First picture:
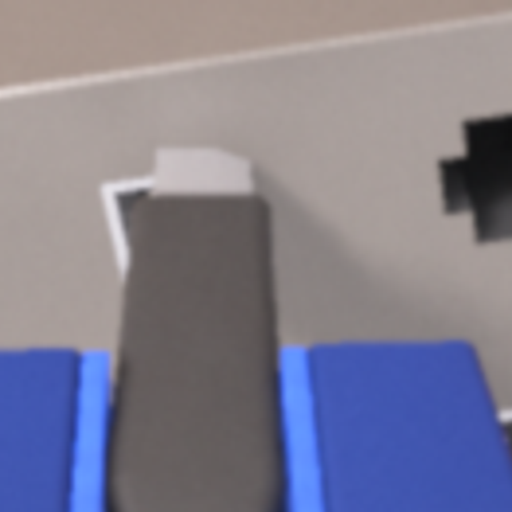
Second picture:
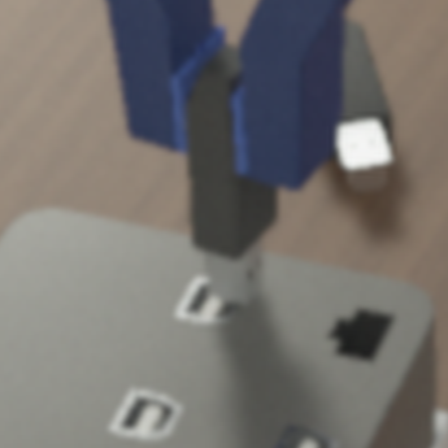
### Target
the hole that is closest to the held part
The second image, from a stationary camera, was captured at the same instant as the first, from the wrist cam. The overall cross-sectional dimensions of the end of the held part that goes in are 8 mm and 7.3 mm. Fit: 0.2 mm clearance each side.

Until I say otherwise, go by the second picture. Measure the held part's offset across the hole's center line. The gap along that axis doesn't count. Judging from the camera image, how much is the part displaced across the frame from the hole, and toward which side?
4.4 mm toward the right

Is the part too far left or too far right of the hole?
right

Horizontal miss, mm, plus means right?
4.4 mm

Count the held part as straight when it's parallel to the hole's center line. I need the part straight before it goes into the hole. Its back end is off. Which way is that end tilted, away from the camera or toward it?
Away from the camera.

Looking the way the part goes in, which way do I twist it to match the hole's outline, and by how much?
Counterclockwise, 9°

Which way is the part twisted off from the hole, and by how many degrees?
Clockwise, 9°

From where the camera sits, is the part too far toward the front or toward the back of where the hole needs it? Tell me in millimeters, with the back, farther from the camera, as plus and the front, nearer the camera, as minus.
+1.8 mm

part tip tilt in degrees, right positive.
-2

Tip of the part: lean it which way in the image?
Right
